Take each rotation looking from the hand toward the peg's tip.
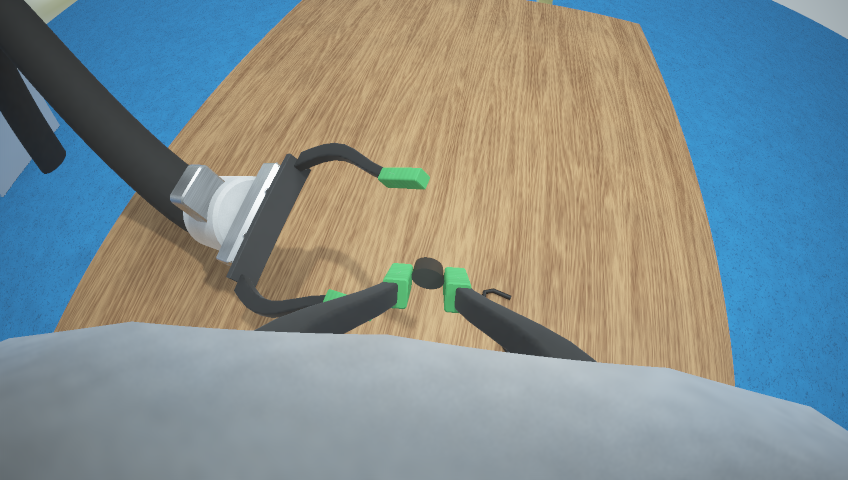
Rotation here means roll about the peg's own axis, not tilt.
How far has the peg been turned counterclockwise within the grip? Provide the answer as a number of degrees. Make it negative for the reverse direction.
-10
